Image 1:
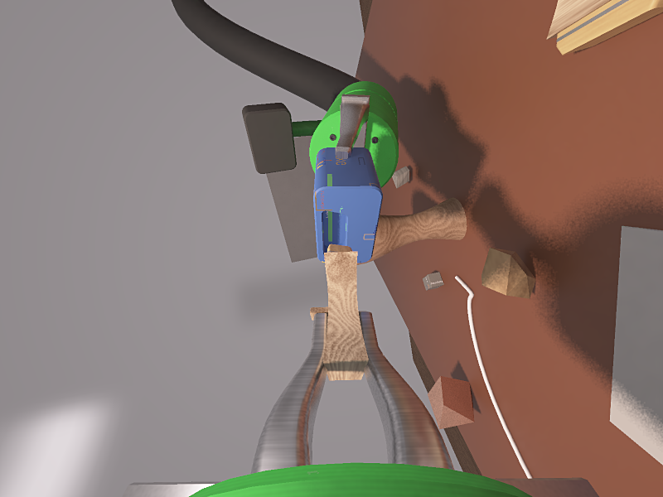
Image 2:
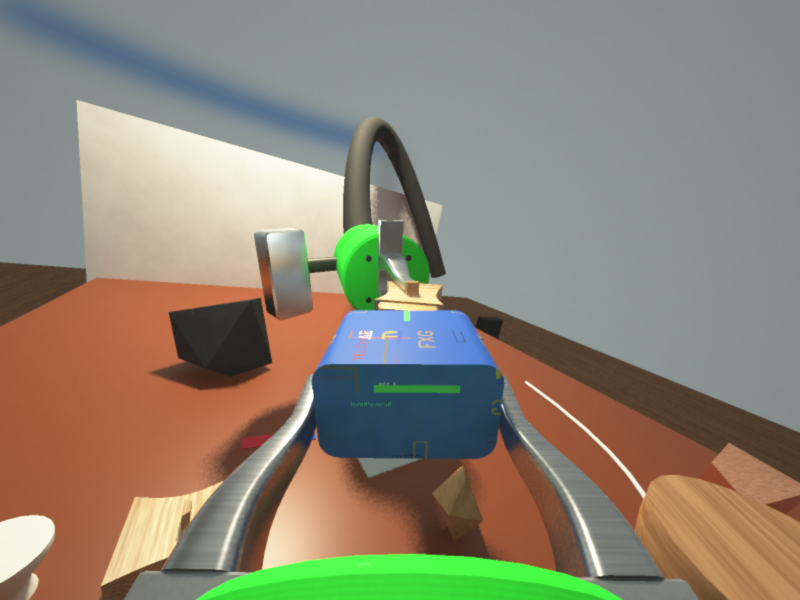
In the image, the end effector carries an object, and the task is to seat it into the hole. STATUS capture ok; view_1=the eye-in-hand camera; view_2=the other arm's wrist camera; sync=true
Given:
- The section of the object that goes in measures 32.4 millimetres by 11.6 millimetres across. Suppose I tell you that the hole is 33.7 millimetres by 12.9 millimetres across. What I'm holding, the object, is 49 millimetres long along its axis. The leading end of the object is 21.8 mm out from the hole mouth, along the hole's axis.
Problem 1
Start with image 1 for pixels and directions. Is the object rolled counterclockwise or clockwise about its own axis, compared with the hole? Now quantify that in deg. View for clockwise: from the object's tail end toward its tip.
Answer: 2° counterclockwise

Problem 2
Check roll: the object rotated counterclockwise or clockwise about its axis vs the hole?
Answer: Counterclockwise

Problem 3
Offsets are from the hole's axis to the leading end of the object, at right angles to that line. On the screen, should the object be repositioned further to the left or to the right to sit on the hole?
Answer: It should be repositioned further to the left.

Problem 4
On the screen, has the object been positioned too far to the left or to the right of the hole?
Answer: It has been positioned too far to the right.

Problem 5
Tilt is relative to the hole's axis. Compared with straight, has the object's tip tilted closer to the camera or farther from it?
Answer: Closer to the camera.

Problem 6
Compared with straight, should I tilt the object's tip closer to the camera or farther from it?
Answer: Farther from the camera.

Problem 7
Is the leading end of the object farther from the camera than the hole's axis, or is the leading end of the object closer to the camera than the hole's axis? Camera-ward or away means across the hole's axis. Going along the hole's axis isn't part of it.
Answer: Closer

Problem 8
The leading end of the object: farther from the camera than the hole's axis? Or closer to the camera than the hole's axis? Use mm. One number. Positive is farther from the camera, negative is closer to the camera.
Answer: -2.3
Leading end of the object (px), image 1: [340, 261]
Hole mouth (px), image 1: [334, 235]
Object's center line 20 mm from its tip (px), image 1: [342, 298]
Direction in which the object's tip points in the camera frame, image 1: [-0.01, -0.79, 0.61]
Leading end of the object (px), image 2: [406, 319]
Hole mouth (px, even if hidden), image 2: [412, 332]
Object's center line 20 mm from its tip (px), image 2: [410, 306]
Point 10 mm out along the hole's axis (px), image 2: [411, 323]
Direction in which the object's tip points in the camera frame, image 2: [-0.13, 0.31, -0.94]
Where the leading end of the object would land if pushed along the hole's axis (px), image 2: [407, 337]
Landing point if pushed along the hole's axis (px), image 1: [339, 232]

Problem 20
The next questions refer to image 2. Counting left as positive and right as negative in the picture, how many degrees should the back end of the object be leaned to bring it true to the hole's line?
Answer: 7°
